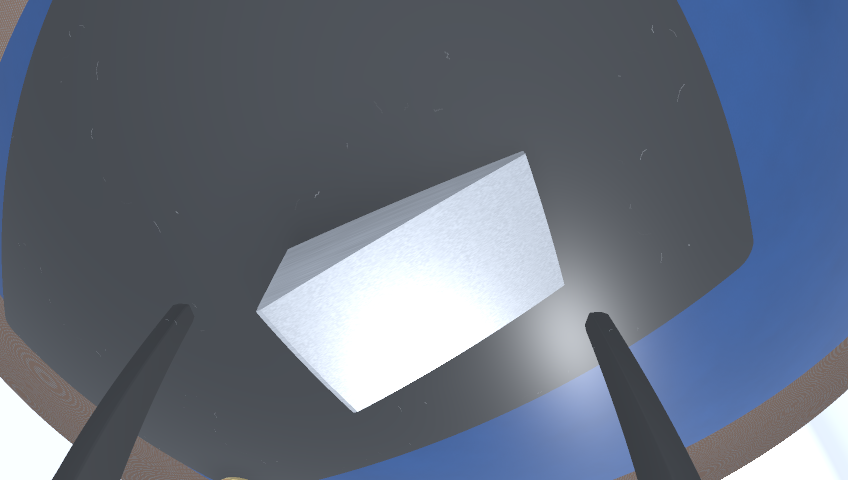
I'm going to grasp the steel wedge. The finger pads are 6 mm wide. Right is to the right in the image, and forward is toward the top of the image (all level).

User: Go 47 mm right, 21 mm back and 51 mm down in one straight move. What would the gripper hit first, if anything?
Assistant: The steel wedge
